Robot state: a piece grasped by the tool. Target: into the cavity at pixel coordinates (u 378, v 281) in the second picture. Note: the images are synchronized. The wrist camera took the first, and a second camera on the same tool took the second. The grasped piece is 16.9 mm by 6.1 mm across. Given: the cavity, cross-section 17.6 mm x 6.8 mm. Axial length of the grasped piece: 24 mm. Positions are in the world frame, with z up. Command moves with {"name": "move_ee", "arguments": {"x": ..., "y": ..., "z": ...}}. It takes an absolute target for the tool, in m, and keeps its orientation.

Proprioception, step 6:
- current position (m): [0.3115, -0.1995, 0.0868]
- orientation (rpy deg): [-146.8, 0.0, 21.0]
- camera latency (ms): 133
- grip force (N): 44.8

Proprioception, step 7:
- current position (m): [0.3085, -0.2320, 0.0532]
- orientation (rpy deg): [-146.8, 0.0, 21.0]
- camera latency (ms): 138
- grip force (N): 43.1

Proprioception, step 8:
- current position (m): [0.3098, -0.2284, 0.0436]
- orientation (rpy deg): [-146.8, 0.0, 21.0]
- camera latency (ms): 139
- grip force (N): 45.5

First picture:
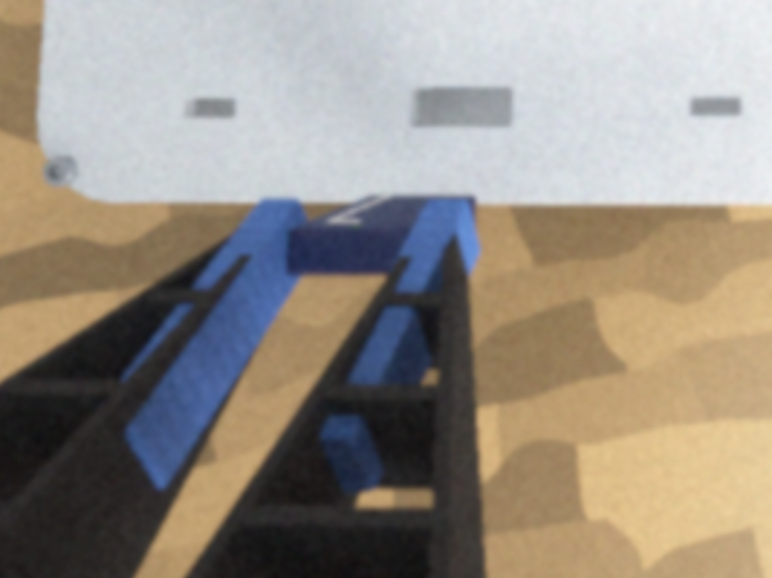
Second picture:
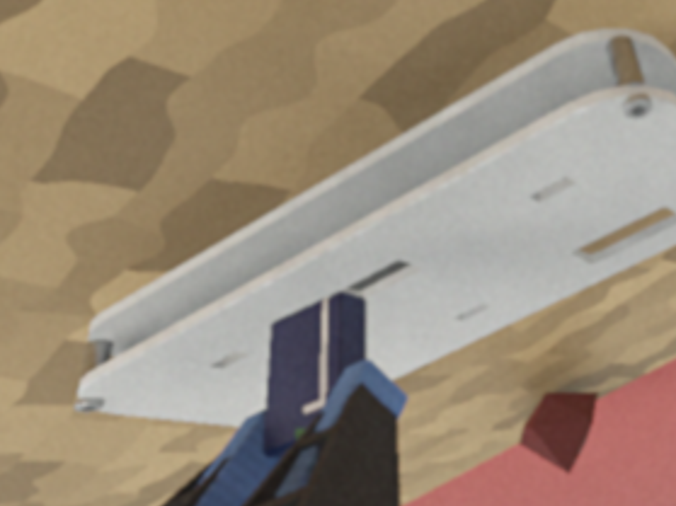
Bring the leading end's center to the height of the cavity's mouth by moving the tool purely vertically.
{"name": "move_ee", "arguments": {"x": 0.3098, "y": -0.2284, "z": 0.0333}}
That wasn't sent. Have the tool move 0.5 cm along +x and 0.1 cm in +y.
{"name": "move_ee", "arguments": {"x": 0.3148, "y": -0.2274, "z": 0.0436}}
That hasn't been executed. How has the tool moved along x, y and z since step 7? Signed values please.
[0.0013, 0.0036, -0.0096]
